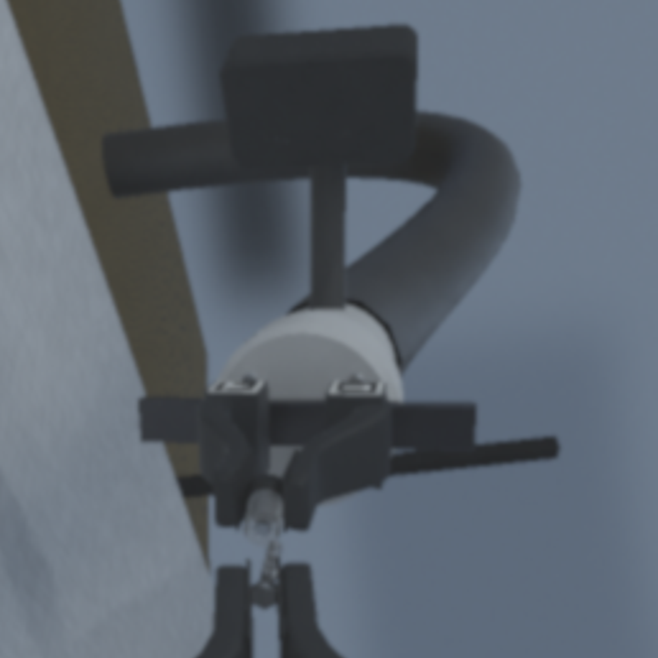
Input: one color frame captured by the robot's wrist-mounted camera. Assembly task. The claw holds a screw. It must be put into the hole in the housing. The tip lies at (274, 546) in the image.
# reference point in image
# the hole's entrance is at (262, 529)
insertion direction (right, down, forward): [0.07, -0.31, 0.95]
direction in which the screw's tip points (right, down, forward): [0.12, -0.31, 0.94]
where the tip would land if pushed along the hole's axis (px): (278, 507)
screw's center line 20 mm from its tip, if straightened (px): (270, 592)
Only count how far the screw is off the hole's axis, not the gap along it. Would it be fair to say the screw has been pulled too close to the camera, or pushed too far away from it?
pulled
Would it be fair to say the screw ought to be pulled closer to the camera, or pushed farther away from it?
pushed
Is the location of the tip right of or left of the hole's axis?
right
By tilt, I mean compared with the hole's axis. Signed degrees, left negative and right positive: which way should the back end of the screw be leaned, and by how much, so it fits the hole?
+3°
